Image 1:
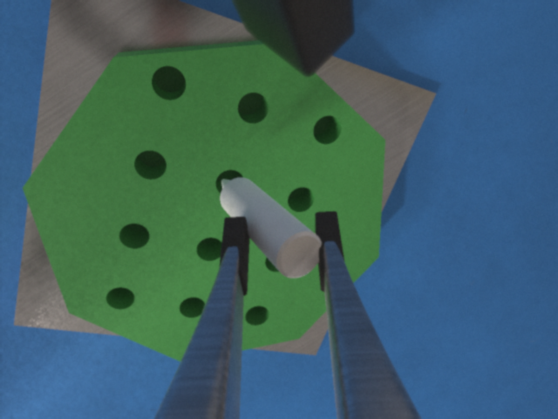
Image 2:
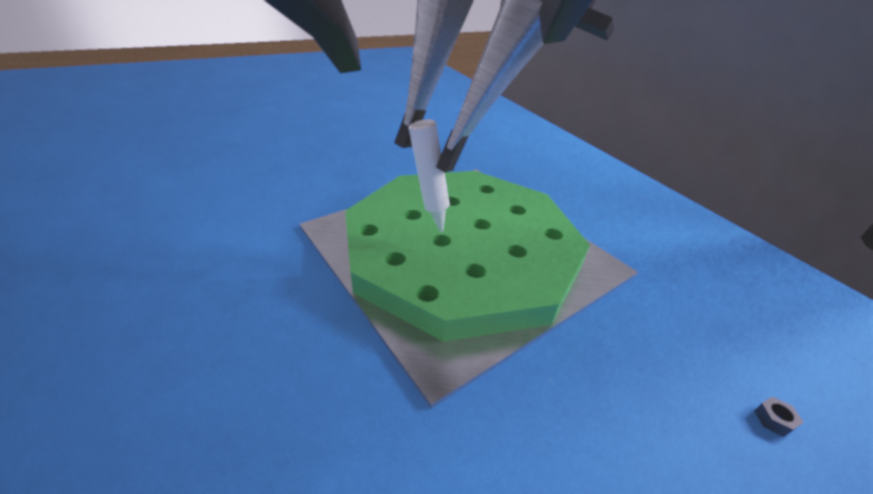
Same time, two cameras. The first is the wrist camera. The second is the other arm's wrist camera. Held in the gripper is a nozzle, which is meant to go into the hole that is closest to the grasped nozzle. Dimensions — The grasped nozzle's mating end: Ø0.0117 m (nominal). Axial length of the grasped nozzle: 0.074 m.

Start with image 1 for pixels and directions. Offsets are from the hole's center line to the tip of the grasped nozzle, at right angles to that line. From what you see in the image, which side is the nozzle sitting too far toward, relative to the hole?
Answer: The left
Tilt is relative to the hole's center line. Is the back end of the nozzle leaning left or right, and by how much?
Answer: Right, 14°
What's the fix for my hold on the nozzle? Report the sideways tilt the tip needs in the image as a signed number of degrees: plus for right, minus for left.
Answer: 14°
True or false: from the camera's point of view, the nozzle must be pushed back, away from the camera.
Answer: True
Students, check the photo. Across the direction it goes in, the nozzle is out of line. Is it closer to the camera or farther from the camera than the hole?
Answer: Closer
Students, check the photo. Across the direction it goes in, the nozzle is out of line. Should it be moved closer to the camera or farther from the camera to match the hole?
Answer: Farther
